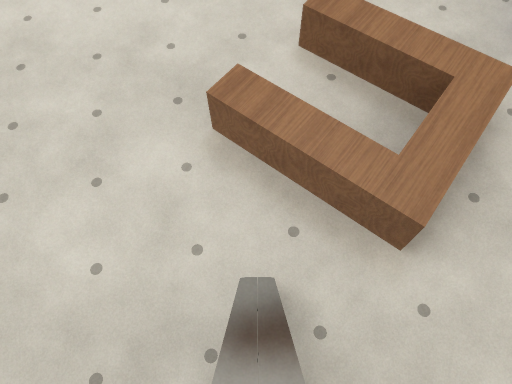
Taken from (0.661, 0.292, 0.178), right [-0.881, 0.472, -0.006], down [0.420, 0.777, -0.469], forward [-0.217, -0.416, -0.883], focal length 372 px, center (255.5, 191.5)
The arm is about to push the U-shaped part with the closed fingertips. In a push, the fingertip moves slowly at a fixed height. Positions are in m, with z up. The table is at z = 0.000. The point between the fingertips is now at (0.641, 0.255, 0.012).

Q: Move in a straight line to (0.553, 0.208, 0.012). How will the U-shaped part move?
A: It slides along with almost no turn.

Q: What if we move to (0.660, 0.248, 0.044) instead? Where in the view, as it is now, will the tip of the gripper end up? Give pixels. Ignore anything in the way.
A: (203, 268)
